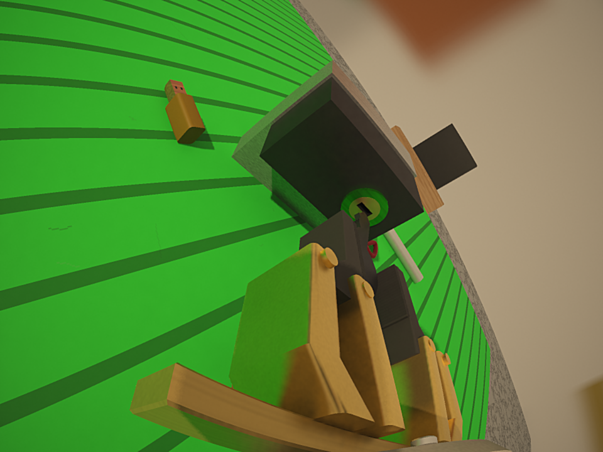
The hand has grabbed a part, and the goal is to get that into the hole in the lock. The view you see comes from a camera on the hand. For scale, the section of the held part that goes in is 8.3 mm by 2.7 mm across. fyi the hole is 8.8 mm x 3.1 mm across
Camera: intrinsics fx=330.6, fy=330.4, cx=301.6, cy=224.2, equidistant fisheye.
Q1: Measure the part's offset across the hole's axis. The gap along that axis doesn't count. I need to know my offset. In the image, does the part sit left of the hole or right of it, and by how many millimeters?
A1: Left of it, 1.0 mm
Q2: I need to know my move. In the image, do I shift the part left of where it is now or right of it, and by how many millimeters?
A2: Right of it, 1.0 mm
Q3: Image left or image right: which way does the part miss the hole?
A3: Image left
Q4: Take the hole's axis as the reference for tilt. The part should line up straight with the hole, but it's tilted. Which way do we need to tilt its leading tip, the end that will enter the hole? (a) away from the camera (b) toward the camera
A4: b
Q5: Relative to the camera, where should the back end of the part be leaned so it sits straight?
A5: Away from the camera
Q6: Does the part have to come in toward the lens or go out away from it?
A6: in
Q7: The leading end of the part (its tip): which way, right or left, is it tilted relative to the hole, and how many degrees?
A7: Right, 6°
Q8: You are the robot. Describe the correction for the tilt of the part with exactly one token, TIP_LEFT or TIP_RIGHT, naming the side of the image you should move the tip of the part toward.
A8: TIP_LEFT
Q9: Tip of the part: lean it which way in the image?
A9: Left
